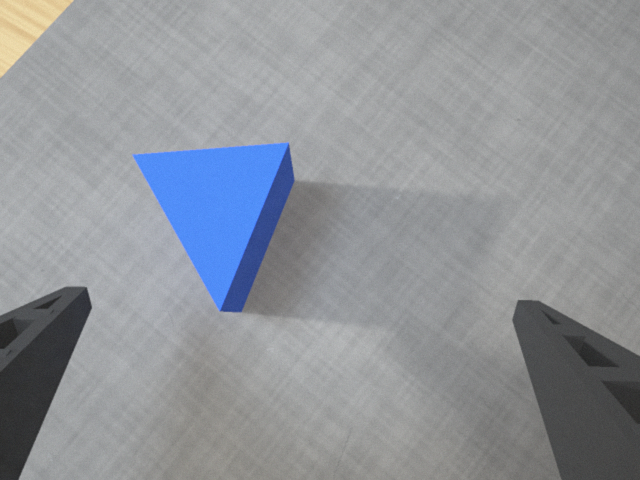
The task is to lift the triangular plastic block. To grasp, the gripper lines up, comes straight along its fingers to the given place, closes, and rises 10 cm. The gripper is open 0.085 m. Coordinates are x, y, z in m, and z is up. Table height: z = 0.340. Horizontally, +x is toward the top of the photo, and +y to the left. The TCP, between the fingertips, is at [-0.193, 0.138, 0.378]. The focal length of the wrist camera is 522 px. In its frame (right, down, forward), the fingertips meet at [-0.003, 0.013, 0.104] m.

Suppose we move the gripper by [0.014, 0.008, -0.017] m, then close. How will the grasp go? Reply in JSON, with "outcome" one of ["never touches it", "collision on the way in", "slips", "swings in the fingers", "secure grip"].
{"outcome": "secure grip"}

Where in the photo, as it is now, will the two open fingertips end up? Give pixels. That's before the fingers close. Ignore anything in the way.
[90, 240] and [451, 251]
